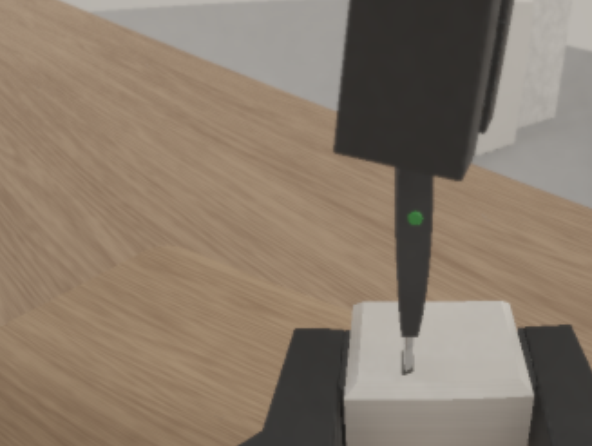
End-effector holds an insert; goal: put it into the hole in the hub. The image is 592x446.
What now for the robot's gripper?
Tilt the insert's rear end 5° away from the camera, pivoting on its leading end. Shift the insert 1.3 mm away from the camera. Then push it straight in.

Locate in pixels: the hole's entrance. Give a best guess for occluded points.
(407, 362)

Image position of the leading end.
(407, 360)

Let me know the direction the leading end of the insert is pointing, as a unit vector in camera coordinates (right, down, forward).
[-0.01, 0.94, 0.34]

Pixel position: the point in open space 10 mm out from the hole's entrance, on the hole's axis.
(407, 313)

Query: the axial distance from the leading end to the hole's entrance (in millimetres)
1.4 mm

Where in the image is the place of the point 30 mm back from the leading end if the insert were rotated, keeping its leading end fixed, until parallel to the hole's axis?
(409, 195)

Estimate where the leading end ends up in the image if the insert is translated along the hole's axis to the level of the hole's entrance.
(407, 366)

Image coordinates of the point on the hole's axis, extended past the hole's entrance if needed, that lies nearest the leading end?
(407, 355)
